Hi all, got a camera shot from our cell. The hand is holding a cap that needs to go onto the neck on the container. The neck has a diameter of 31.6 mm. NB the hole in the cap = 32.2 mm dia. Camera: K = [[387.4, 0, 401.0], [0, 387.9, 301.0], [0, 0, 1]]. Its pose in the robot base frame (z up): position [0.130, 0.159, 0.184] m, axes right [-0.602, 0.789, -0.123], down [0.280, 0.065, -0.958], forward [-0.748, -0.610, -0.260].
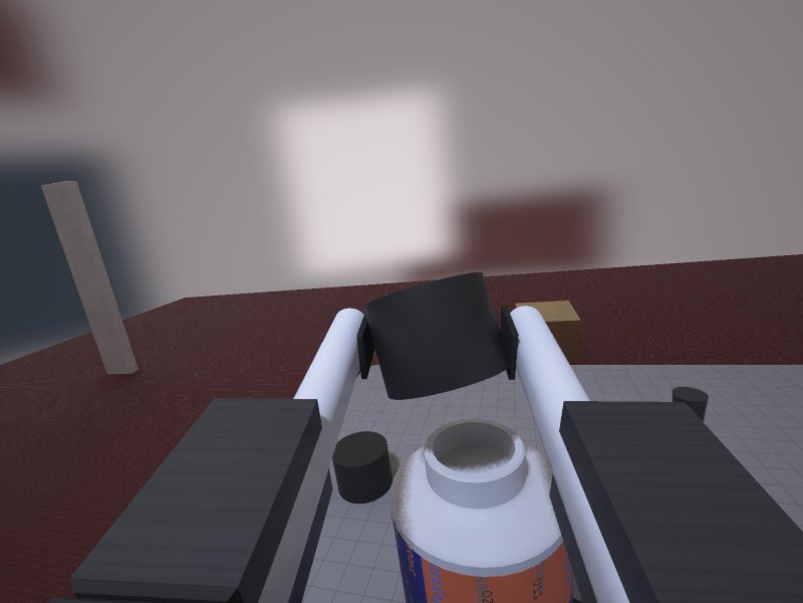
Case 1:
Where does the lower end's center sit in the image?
(448, 380)

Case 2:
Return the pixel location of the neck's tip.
(472, 445)

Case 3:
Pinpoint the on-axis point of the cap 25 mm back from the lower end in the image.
(425, 299)

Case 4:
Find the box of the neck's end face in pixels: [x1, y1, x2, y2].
[425, 418, 522, 478]

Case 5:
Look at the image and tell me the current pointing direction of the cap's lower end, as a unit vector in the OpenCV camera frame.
[0.27, 0.96, -0.08]

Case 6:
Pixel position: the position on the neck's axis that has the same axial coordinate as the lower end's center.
(466, 375)

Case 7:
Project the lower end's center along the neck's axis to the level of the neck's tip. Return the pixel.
(455, 450)

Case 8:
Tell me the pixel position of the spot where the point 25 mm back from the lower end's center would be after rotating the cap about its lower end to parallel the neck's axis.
(440, 299)

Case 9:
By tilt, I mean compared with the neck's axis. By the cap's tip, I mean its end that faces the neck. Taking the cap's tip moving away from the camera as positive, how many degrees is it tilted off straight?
-19°

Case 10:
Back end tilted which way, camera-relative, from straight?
Away from the camera.

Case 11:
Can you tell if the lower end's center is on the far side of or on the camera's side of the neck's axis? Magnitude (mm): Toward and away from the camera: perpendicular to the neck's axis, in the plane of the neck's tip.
Camera's side, 2.2 mm

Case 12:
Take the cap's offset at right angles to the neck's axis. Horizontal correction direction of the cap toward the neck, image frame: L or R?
R

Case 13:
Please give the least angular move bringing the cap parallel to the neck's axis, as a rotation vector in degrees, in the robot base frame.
[-19, 10, 0]

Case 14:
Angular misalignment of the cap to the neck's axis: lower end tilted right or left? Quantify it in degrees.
Right, 11 degrees

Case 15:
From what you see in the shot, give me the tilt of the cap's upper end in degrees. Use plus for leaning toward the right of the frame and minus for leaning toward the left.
-11°

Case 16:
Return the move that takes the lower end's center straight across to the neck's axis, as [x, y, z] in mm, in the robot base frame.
[-4.8, 3.7, 0.0]

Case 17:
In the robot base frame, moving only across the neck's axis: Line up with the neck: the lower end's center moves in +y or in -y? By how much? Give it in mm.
+y, 3.7 mm

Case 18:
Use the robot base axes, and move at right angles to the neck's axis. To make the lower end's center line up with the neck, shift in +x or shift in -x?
-x

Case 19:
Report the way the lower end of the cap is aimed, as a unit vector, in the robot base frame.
[0.17, 0.32, -0.93]
